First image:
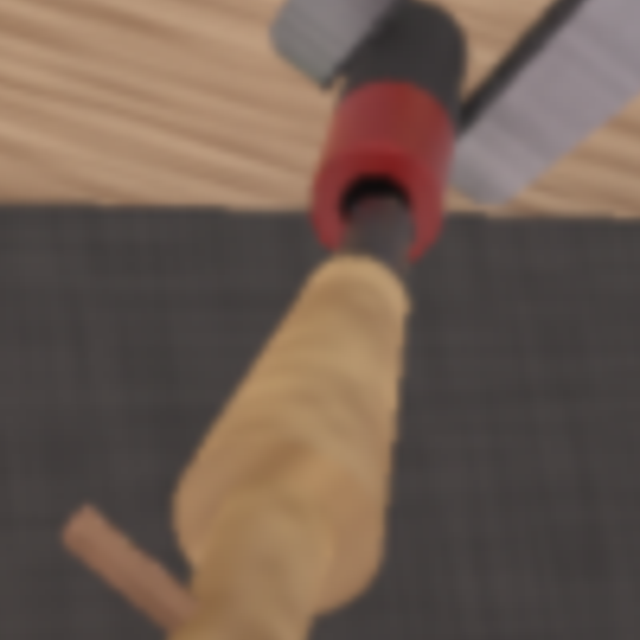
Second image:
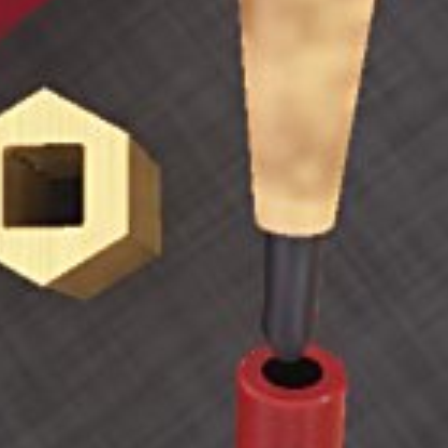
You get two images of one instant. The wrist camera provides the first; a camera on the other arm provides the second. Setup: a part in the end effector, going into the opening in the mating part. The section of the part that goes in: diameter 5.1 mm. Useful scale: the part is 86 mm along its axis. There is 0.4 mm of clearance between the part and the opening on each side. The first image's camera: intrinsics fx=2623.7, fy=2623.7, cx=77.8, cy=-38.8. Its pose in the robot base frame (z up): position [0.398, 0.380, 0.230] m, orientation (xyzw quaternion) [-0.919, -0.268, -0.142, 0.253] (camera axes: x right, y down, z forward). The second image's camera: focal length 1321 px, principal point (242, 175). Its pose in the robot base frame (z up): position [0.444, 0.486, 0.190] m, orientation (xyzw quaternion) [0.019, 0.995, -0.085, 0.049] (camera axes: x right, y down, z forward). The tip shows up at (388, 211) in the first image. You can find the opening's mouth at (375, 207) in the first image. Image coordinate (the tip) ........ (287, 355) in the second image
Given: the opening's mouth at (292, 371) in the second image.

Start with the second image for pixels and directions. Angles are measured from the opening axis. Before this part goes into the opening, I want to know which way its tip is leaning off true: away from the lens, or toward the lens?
Toward the lens
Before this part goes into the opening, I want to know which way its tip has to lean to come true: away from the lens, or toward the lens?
Away from the lens
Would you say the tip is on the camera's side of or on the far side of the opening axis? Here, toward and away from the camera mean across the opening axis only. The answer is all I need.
Camera's side
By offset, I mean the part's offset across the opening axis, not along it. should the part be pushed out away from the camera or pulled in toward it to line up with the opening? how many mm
pushed out away from the camera, 1.3 mm
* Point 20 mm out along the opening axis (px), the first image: (349, 318)
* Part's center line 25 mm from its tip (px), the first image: (324, 392)
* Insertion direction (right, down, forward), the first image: [0.19, -0.29, 0.94]
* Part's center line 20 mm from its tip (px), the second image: (298, 144)
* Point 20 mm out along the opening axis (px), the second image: (302, 177)
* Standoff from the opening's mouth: 2.6 mm
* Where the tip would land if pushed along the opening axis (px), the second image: (286, 379)
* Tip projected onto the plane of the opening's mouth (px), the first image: (391, 198)
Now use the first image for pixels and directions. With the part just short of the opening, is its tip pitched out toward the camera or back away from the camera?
Out toward the camera
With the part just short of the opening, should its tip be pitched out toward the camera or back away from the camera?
Back away from the camera
